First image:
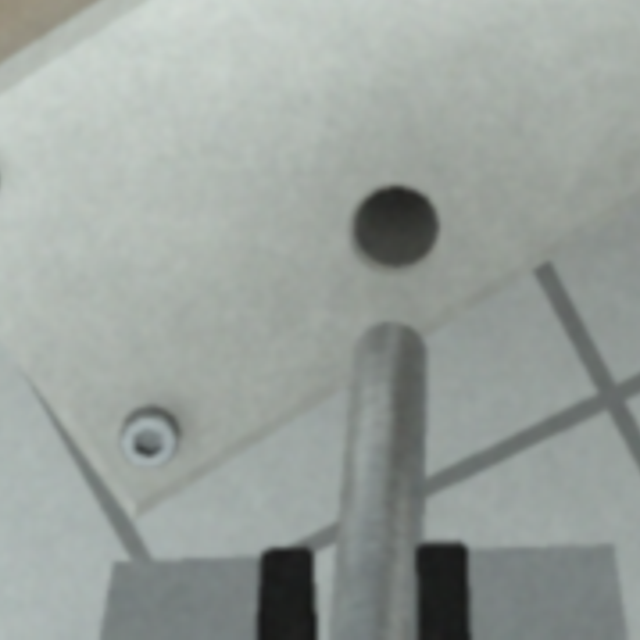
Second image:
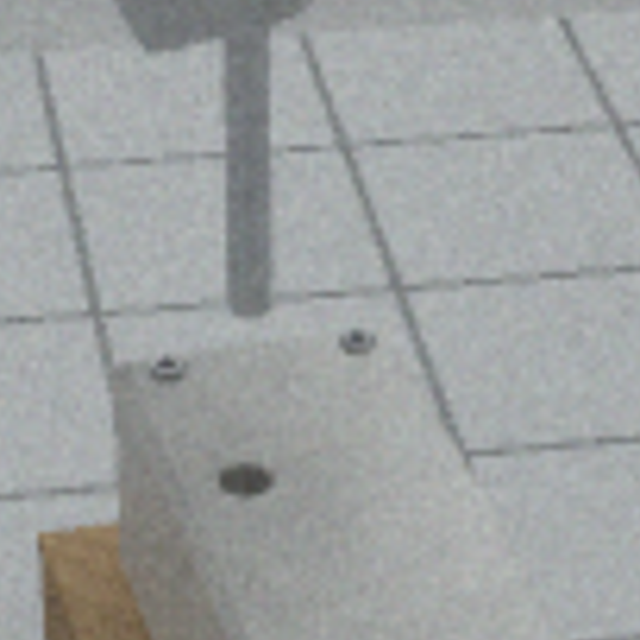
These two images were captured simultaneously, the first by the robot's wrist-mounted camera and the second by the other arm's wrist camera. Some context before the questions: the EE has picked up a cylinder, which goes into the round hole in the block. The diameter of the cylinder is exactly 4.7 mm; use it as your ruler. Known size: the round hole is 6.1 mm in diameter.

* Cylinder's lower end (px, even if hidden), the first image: (390, 352)

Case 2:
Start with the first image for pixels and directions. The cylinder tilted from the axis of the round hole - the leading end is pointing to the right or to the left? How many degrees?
1° right
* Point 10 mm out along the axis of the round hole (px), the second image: (244, 399)

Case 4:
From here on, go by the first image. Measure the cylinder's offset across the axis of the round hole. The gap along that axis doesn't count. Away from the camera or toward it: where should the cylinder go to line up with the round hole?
Away from it

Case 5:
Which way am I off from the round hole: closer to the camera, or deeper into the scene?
Closer to the camera.

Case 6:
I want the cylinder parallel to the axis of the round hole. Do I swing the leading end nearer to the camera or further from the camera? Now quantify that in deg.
0°

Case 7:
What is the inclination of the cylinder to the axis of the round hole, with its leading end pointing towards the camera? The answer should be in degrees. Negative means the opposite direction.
0
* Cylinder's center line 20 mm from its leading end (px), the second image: (247, 134)
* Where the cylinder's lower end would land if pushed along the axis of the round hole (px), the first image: (394, 219)
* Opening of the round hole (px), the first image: (396, 229)
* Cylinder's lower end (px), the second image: (249, 311)
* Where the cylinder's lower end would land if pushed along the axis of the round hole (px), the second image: (252, 479)
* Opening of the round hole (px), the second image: (245, 478)
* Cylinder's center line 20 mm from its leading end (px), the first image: (381, 520)

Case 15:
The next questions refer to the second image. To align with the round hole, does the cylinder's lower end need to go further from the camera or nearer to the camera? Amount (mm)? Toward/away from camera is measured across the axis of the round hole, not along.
0.1 mm further
